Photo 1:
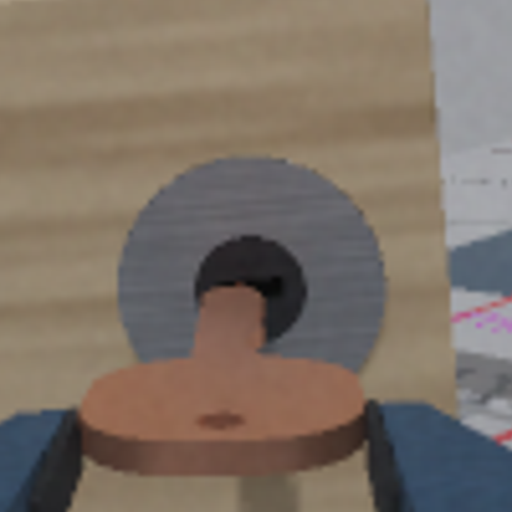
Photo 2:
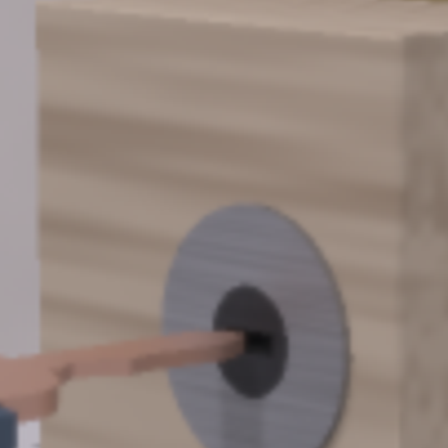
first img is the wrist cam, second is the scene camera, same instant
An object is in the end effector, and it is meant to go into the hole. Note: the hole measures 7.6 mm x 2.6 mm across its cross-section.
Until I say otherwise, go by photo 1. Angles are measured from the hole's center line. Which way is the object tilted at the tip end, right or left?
Left

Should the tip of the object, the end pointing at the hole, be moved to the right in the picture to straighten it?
Yes

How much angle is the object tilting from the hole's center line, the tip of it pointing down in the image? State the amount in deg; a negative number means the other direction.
+1

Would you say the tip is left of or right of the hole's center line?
Left

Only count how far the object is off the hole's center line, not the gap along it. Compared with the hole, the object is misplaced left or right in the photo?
Left

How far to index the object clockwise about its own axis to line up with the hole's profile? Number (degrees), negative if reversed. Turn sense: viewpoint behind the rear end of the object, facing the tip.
-4
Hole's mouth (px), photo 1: x=250, y=290
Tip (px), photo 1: x=235, y=293
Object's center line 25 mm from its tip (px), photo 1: x=229, y=351
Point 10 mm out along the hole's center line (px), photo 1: x=245, y=312
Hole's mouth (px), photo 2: x=249, y=342
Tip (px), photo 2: x=237, y=341
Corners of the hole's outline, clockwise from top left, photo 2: x=227, y=326, x=272, y=334, x=272, y=358, x=227, y=349
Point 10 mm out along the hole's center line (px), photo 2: x=182, y=352
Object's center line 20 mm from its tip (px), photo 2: x=106, y=361
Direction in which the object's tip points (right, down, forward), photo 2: [0.70, -0.12, 0.71]
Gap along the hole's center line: 0.2 mm
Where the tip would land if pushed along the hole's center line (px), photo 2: x=239, y=341
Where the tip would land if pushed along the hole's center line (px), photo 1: x=235, y=293

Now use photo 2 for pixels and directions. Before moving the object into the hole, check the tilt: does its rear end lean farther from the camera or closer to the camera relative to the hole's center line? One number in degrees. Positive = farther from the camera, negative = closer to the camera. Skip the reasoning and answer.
-3

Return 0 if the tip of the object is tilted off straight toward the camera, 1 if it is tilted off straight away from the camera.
1
